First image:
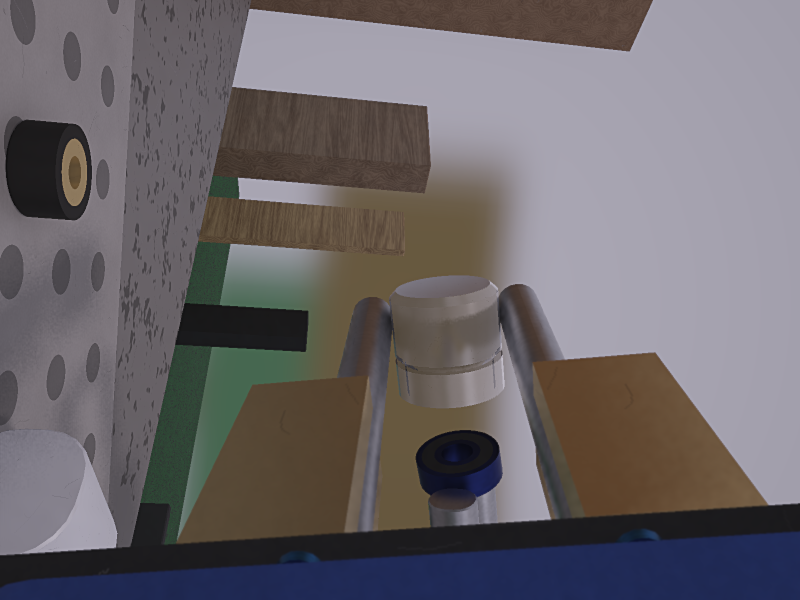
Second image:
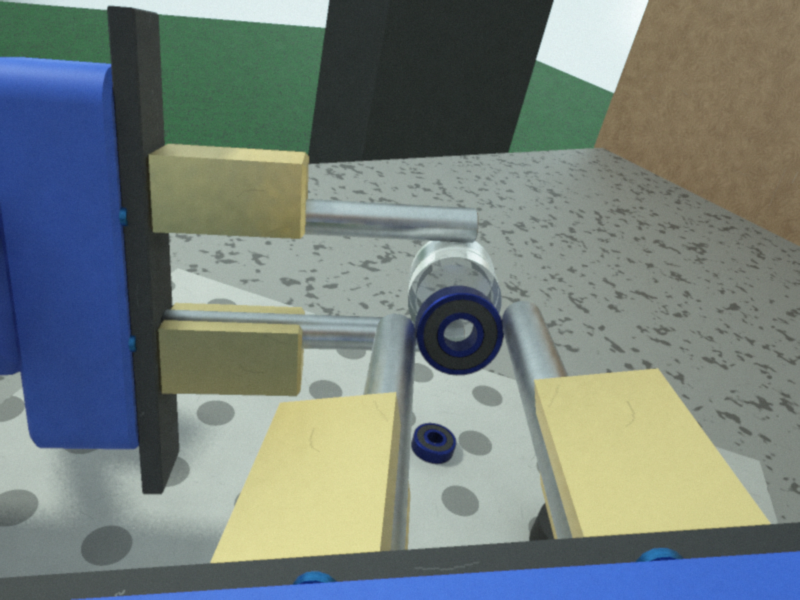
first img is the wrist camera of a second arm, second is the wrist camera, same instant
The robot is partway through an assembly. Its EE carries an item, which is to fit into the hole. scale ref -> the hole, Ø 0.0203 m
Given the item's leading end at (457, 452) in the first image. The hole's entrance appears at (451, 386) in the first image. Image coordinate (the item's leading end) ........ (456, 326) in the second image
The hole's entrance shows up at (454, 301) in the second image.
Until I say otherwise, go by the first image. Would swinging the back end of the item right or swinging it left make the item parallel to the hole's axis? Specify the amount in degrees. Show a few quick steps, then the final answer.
Leading end at (457, 452)
10 mm back along its center line: (463, 487)
If it were straight, that would be at (460, 490)
The difference has a component of 2.8 px right
At about 4.15 px/mm, that's 2.8 / 4.15 = 0.7 mm
Its back end leans asin(0.7 / 10) = 4° that way, so its leading end points left
Answer: 4 degrees left
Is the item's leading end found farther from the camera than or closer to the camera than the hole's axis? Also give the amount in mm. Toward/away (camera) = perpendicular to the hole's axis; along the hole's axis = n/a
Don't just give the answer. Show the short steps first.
The first image: leading end at (457, 452), hole at (451, 386)
The second image: leading end at (456, 326), hole at (454, 301)
Let g be the gap along the axis, d the offset away from the first image's camera, and s the offset to the right in the first image
s ≈ 0.0 mm
In the first image it looks 15.4 mm out along the axis: 0.93 g - 0.37 d = 15.4
In the second image it looks 0.0 mm across the axis (right is positive): 0.98 d + 0.19 s = 0.0
Solving: g = 16.6 mm, d = 0.0 mm
Answer: 0.0 mm
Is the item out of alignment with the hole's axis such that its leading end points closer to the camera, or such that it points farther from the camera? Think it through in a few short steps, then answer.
Leading end at (457, 452)
10 mm back along its center line: (463, 487)
If it were straight, that would be at (460, 490)
The difference has a component of 1.9 px farther from the camera
At about 2.16 px/mm, that's 1.9 / 2.16 = 0.9 mm
Its back end leans asin(0.9 / 10) = 5° that way, so its leading end points closer to the camera
Answer: Closer
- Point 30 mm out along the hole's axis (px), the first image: (461, 502)
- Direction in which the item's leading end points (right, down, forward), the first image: [-0.17, -0.93, -0.32]
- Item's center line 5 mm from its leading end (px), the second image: (459, 333)
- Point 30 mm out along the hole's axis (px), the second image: (459, 349)
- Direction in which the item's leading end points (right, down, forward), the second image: [-0.05, -0.29, 0.96]
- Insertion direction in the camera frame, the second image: [0.04, -0.34, 0.94]
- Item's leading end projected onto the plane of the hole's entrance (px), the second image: (454, 301)
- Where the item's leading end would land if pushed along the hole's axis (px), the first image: (451, 386)
